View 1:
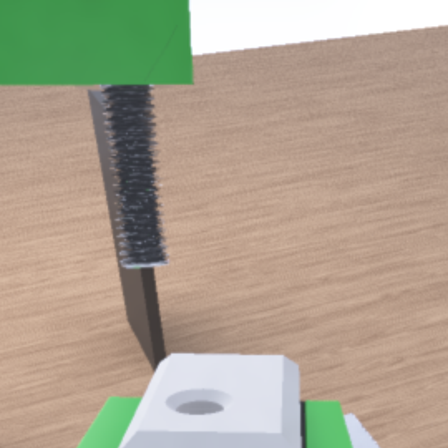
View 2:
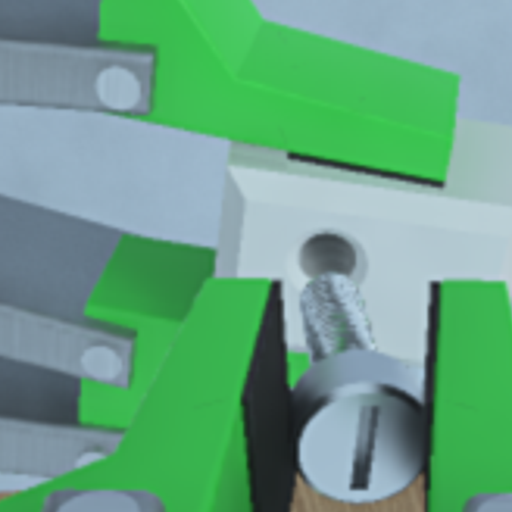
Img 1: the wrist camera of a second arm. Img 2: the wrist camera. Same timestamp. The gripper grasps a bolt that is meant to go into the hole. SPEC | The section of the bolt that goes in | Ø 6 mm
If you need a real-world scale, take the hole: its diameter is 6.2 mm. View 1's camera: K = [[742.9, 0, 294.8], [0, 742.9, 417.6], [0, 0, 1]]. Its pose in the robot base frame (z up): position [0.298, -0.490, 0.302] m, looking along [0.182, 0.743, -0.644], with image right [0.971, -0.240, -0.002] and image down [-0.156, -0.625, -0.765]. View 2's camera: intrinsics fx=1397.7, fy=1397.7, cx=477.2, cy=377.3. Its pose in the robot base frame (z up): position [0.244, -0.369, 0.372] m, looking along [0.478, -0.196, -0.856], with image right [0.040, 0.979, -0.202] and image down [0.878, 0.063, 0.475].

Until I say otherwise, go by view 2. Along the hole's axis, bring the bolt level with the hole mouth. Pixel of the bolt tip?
(333, 215)

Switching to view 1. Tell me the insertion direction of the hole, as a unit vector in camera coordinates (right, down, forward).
[-0.02, 0.91, 0.40]

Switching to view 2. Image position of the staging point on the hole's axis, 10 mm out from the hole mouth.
(325, 312)

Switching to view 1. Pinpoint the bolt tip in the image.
(145, 265)

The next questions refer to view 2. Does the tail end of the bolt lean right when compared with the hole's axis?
Yes

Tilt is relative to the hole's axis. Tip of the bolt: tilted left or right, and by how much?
Left by 6.9°

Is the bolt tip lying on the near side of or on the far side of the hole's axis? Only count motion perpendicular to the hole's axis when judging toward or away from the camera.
Near side

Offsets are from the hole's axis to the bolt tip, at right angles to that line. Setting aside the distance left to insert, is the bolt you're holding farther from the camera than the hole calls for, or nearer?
Nearer

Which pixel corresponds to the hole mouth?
(327, 264)

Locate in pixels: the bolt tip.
(330, 300)

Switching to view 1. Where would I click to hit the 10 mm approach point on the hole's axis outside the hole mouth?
(197, 325)

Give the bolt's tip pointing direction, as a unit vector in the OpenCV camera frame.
[0.05, 0.95, 0.30]

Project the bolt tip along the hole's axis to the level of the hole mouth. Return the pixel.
(154, 400)

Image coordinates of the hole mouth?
(199, 401)

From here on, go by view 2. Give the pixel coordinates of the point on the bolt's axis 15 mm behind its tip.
(349, 381)

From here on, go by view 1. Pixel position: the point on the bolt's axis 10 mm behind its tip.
(136, 176)

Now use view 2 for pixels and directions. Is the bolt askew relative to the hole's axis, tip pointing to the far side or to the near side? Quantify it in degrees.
3.2° to the far side
